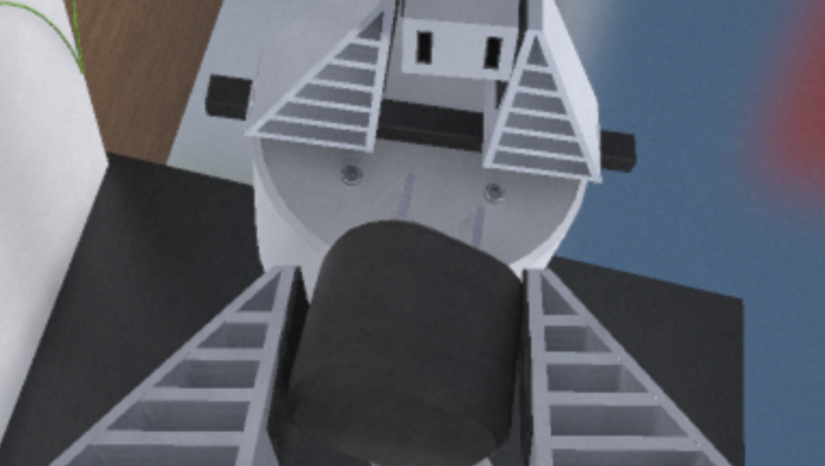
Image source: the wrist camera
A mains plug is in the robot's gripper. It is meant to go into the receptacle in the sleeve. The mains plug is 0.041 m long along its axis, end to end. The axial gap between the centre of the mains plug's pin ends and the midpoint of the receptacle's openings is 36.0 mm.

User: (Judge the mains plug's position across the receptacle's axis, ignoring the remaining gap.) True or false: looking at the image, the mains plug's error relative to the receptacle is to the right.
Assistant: False
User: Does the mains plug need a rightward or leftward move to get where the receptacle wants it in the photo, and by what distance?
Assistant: Rightward, 2.4 mm
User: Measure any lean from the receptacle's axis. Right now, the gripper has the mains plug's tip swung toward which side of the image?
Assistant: Right
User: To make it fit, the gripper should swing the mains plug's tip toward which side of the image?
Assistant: Left
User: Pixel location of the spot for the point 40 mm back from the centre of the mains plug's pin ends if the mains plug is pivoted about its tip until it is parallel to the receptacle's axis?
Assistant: (426, 427)
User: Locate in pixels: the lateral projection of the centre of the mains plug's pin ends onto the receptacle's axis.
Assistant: (452, 199)
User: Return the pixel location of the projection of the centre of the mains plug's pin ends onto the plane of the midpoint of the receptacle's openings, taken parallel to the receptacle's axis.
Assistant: (445, 49)
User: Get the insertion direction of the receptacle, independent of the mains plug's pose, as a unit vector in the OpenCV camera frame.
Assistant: [0.01, -0.81, 0.58]
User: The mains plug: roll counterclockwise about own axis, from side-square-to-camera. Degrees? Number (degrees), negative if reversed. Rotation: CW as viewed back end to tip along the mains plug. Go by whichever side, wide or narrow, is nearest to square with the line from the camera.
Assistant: -21
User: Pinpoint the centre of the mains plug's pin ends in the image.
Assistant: (438, 199)
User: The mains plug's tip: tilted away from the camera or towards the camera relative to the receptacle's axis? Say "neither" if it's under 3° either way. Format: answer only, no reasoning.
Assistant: neither
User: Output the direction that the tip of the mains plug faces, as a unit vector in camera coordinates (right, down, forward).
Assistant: [0.11, -0.80, 0.59]
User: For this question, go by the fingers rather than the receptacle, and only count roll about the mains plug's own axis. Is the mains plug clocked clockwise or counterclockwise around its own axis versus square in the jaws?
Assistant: Clockwise
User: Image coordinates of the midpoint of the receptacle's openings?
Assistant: (458, 50)
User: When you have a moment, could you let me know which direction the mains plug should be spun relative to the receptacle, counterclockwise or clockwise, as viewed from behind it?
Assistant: Counterclockwise
